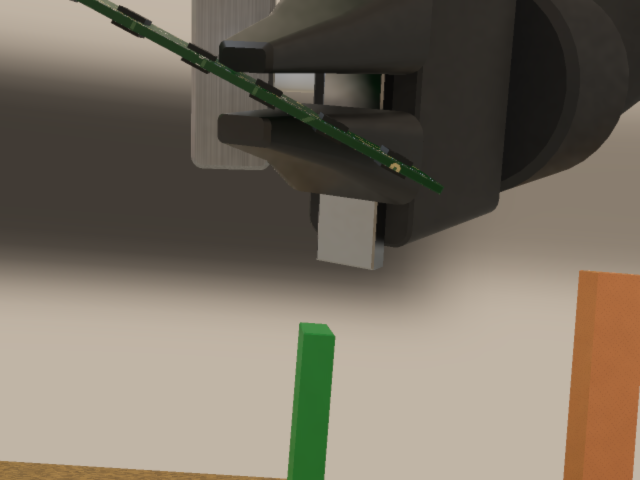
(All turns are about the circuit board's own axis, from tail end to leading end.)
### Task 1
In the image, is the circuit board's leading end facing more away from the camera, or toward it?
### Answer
toward
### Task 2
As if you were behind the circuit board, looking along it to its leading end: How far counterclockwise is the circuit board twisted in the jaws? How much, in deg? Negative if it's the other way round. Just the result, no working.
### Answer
26
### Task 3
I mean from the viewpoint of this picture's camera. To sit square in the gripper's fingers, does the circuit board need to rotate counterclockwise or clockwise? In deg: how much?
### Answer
counterclockwise, 26°
